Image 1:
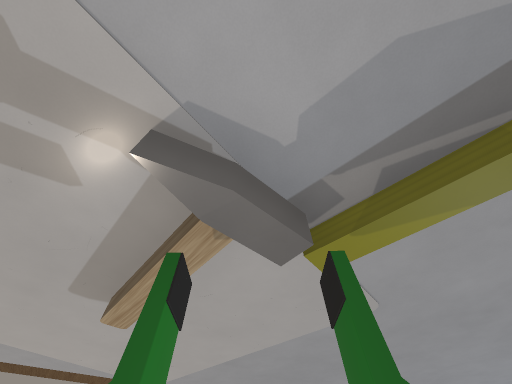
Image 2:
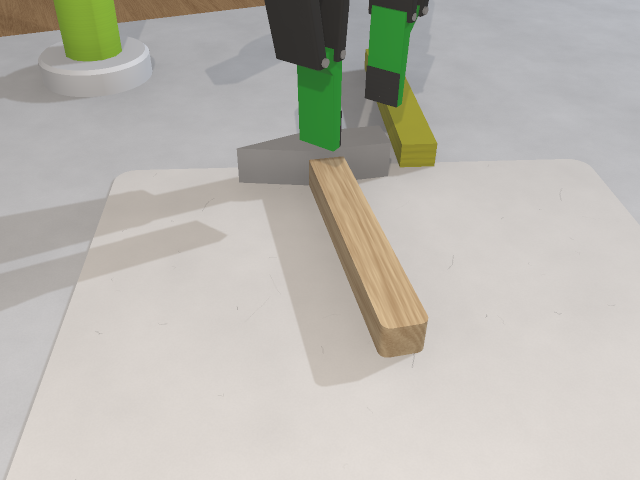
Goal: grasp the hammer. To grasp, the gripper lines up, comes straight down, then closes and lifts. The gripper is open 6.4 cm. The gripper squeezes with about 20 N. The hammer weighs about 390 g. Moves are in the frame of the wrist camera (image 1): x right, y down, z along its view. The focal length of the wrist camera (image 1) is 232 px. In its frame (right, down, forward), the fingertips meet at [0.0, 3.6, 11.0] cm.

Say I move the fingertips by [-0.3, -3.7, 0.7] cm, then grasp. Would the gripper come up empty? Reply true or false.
true

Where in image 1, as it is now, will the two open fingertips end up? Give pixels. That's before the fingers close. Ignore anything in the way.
[186, 191] and [314, 189]

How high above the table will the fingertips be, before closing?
1.2 cm
